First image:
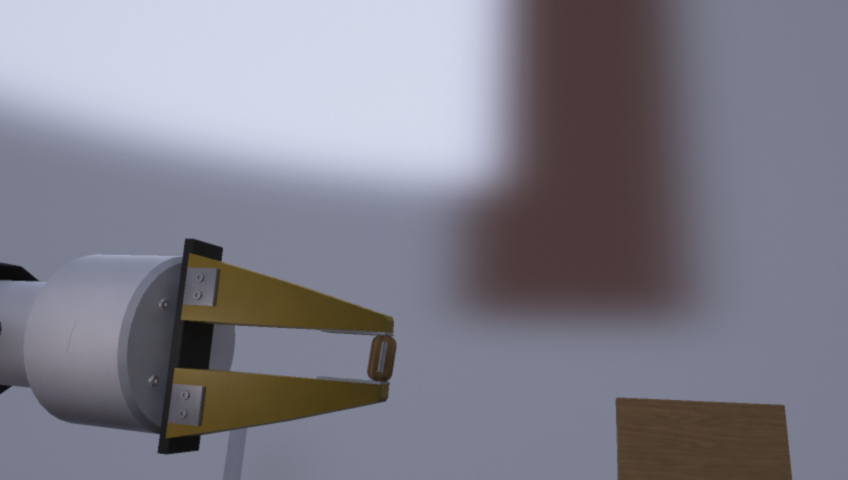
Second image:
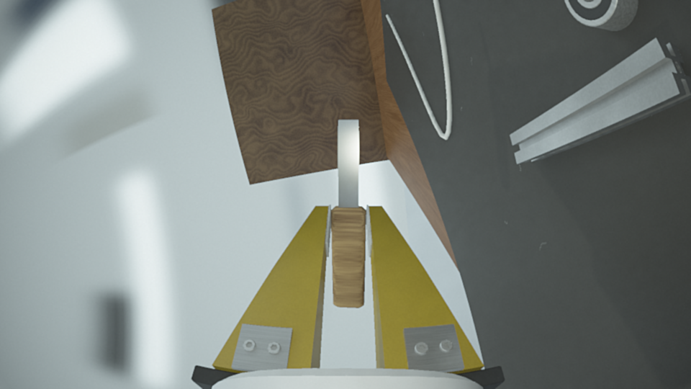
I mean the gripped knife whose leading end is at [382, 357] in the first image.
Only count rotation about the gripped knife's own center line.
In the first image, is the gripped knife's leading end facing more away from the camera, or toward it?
toward
